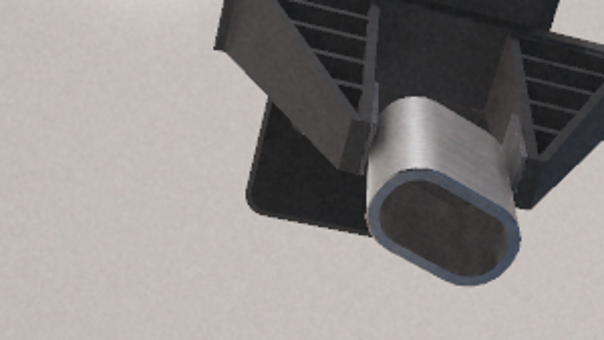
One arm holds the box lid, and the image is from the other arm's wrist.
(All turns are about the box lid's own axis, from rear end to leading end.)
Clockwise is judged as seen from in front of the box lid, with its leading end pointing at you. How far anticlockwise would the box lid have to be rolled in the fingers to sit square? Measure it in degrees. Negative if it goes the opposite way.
+19

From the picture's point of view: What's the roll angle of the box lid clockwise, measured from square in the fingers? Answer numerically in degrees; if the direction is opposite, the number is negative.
+19

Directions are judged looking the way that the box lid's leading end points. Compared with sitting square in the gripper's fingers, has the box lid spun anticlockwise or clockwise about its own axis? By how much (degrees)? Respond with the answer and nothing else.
19° anticlockwise

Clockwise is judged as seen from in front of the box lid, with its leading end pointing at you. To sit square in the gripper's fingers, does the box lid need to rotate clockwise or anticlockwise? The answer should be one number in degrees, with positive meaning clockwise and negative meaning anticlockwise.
-19
